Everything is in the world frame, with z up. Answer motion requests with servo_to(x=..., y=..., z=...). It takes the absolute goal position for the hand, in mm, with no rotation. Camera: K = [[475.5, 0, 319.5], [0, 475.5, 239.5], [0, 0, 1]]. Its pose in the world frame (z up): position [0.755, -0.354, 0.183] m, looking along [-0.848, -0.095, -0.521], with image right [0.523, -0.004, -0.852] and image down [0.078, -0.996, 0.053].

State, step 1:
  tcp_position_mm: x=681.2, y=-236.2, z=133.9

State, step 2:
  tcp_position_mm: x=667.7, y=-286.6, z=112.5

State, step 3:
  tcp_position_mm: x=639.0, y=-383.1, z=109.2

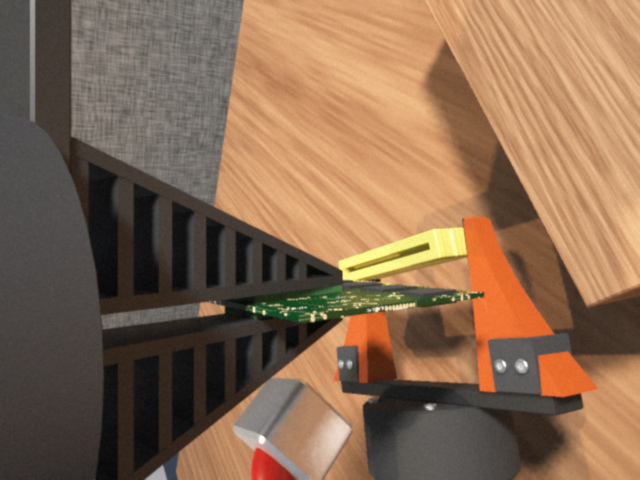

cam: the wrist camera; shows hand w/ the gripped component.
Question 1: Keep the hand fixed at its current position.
servo_to(x=639.0, y=-383.1, z=109.2)
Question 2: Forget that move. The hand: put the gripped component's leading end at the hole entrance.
servo_to(x=605.5, y=-379.0, z=93.7)
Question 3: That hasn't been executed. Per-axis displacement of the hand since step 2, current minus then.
x=-28.7, y=-96.5, z=-3.3
